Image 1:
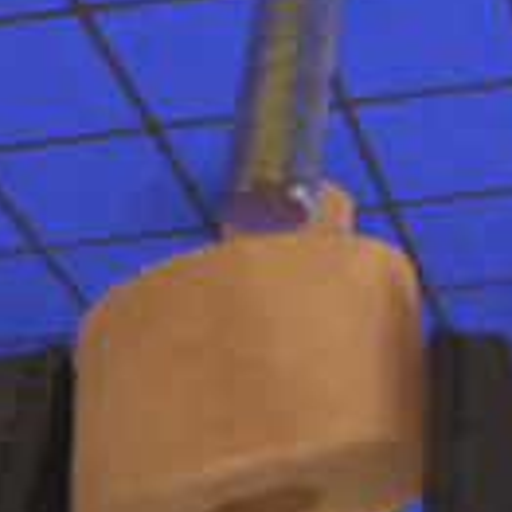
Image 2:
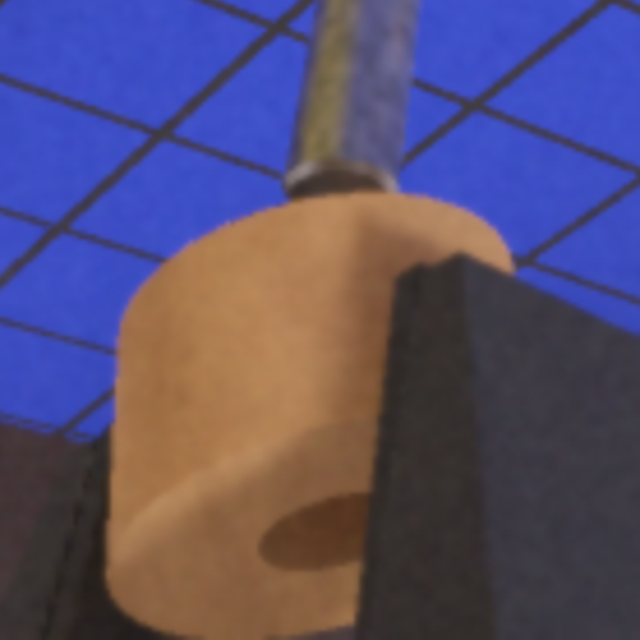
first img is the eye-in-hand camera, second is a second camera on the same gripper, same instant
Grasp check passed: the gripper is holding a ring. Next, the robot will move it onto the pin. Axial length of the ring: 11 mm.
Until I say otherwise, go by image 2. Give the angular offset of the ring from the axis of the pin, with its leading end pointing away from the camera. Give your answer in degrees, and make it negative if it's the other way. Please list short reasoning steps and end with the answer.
If it were straight, the ring would be seen about 65° from end-on
It's seen about 60° from end-on
Its back end leans 65 - 60 = 5° towards the camera, so its leading end points away from the camera
=> 5
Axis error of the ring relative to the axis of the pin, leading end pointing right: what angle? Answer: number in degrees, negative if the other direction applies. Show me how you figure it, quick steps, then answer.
Leading end at (322, 305)
10 mm back along its center line: (334, 506)
If it were straight, that would be at (289, 518)
The difference has a component of 42.3 px right
At about 21.47 px/mm, that's 42.3 / 21.47 = 2.0 mm
Its back end leans asin(2.0 / 10) = 12° that way, so its leading end points left
=> -12
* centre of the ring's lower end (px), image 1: (251, 304)
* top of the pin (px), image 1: (265, 212)
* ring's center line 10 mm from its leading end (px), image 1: (261, 487)
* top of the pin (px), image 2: (339, 196)
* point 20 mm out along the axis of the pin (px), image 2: (275, 618)
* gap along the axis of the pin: 6.0 mm
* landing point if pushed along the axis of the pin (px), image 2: (338, 196)
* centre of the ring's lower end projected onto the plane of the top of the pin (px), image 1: (264, 212)
